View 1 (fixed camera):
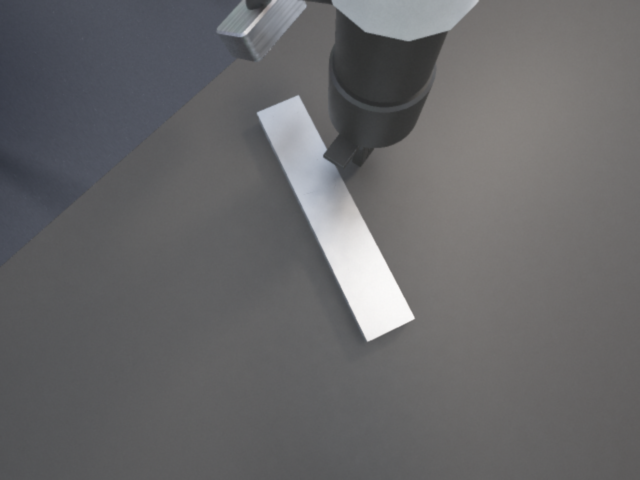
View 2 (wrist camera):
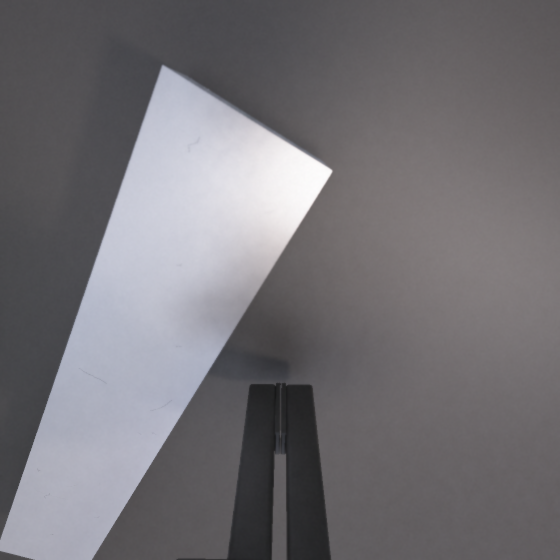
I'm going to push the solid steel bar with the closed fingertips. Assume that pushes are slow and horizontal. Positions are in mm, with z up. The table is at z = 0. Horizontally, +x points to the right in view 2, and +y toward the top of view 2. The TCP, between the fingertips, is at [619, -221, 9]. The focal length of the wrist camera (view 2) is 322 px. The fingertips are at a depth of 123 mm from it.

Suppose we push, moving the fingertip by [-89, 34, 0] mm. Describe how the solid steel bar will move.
It slides, and turns counterclockwise by about 35° (seen from above).

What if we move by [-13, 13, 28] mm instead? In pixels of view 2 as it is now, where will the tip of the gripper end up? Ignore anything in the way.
[233, 433]
